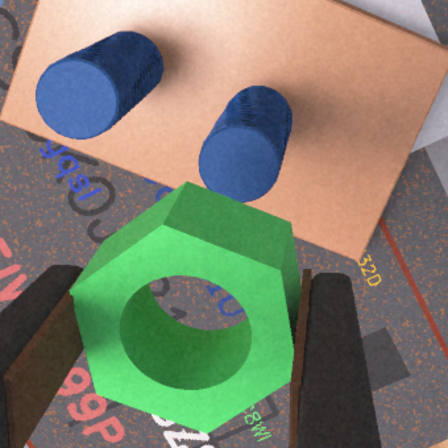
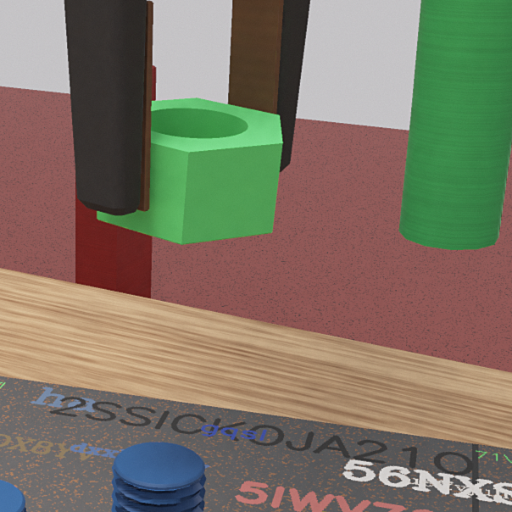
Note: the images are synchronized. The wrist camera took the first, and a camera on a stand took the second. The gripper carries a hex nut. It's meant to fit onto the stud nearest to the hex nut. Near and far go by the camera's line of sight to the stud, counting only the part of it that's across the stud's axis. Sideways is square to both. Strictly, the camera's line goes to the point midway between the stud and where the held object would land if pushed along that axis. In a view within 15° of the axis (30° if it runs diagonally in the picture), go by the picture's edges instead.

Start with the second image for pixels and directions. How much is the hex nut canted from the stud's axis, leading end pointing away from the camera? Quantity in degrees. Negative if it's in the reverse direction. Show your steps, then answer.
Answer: Leading end at [186, 209]
10 mm back along its center line: [190, 159]
If it were straight, that would be at [188, 158]
The difference has a component of 0.9 px nearer to the camera
At about 1.23 px/mm, that's 0.9 / 1.23 = 0.7 mm
Its tail end leans asin(0.7 / 10) = 4° that way, so its leading end points further from the camera
Answer: 4
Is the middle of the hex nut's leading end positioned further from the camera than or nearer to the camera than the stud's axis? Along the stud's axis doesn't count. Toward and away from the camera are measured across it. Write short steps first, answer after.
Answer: The second image: leading end at [186, 209], stud at [159, 462]
The first image: leading end at [206, 279], stud at [238, 165]
Let g be the gap along the axis, d the offset away from the second image's camera, and s the offset to the right in the second image
s ≈ 3.7 mm
In the second image it looks 47.8 mm out along the axis: 0.88 g + 0.48 d = 47.8
In the first image it looks 20.1 mm out along the axis: 0.31 g - 0.85 d + 0.43 s = 20.1
Solving: g = 55.2 mm, d = -1.6 mm
Answer: nearer
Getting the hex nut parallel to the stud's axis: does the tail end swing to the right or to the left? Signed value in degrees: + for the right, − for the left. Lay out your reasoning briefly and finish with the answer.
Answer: Leading end at [186, 209]
10 mm back along its center line: [190, 159]
If it were straight, that would be at [188, 158]
The difference has a component of 2.1 px to the right
At about 5.37 px/mm, that's 2.1 / 5.37 = 0.4 mm
Its tail end leans asin(0.4 / 10) = 2° that way, so its leading end points to the left
Answer: -2
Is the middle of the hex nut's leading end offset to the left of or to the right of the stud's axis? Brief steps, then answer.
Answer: Leading end at [186, 209], stud at [159, 462]
Gap along the axis ≈ 55.4 mm
Pushed straight on, it lands at [176, 466]
Its miss has a component of 17.7 px to the right
Scale that way ≈ 4.79 px/mm
Offset = 17.7 / 4.79 = 3.7 mm
Answer: right
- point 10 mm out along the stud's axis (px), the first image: [233, 178]
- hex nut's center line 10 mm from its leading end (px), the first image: [195, 310]
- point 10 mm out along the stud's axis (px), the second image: [160, 419]
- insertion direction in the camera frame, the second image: [0.00, 0.93, 0.36]
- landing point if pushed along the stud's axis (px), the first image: [244, 180]
